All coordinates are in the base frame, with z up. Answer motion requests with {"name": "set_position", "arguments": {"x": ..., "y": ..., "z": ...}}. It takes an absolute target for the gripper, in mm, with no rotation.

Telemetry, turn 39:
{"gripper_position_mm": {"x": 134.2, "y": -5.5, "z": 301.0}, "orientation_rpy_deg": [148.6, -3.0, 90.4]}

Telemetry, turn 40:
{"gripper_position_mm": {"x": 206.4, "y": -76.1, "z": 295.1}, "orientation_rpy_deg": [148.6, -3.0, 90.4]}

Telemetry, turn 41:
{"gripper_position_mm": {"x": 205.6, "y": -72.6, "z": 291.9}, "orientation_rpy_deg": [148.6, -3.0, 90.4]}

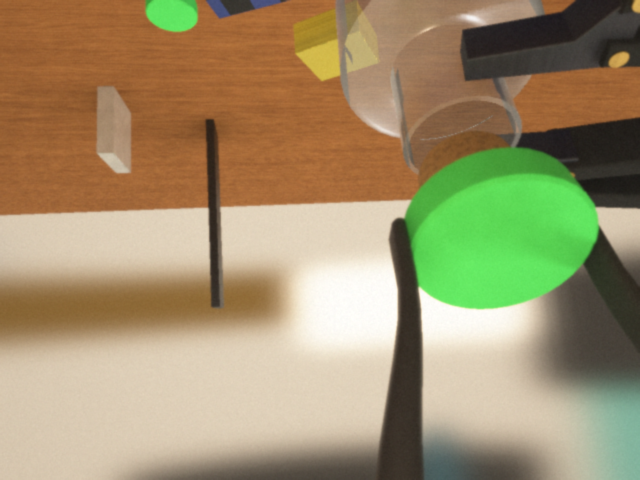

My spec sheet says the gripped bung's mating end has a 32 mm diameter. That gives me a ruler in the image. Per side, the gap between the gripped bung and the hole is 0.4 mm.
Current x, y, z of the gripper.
{"x": 205.6, "y": -72.6, "z": 291.9}
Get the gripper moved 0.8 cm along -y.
{"name": "set_position", "arguments": {"x": 205.6, "y": -80.6, "z": 291.9}}
